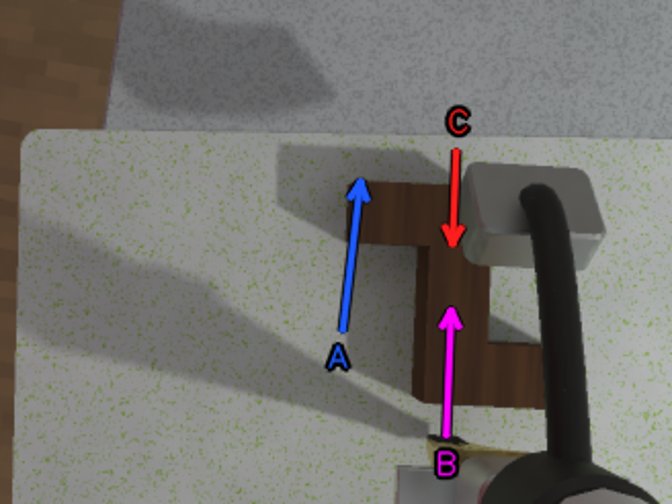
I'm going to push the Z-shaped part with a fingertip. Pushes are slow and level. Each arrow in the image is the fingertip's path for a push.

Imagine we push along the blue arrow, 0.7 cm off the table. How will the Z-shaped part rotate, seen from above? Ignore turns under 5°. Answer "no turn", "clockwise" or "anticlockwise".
clockwise
